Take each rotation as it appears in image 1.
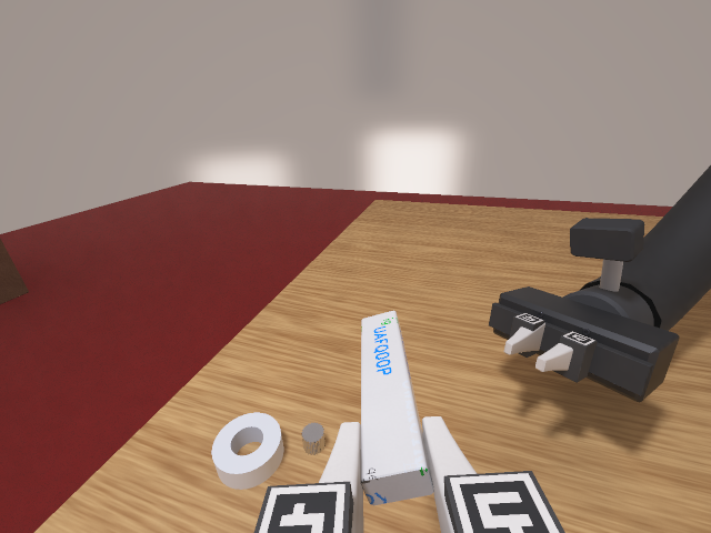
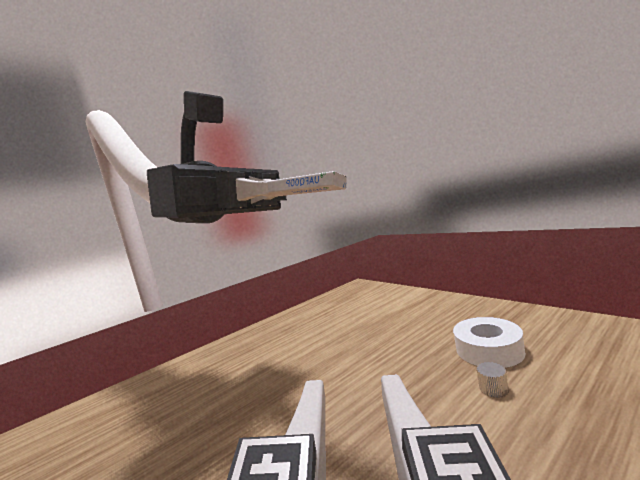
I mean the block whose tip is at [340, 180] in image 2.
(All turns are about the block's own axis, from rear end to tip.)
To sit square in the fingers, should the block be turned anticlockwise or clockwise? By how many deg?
Clockwise, 11°
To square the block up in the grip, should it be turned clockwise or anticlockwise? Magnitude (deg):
Clockwise, 11°
